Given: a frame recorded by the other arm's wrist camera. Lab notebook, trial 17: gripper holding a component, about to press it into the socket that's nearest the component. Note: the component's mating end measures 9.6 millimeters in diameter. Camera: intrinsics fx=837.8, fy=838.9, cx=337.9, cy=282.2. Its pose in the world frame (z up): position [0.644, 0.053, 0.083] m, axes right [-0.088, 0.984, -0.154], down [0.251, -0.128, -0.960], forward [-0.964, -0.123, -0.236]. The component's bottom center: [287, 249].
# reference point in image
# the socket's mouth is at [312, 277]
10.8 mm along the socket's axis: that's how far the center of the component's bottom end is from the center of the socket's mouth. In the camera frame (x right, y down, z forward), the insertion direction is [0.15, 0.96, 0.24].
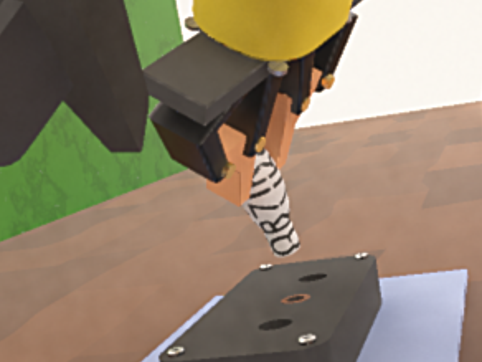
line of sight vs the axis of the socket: 77 degrees
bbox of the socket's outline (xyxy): [298, 273, 327, 281]
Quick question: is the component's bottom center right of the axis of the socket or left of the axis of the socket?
left
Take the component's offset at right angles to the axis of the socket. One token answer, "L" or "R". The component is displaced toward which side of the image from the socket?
L
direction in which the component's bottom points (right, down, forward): [0.33, 0.81, 0.48]
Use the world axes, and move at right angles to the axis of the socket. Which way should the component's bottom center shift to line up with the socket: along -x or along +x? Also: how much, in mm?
1 mm -x
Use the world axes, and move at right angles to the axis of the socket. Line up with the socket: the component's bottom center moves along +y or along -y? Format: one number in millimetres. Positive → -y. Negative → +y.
-7
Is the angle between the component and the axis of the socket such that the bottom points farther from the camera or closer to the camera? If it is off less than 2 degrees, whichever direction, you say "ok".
farther
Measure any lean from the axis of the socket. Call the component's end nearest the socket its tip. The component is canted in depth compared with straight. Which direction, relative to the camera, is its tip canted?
Away from the camera
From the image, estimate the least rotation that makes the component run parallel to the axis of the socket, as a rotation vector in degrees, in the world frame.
[-10, -17, 0]
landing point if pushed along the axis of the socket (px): [292, 280]
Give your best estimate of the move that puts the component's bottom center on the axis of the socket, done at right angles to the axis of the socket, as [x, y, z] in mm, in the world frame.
[-0.6, 6.8, 0.0]
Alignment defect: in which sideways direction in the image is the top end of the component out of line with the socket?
Left
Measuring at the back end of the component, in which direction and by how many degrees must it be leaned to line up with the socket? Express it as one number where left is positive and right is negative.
-12°
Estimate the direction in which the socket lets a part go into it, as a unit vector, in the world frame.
[0.00, 0.00, -1.00]
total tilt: 20 degrees
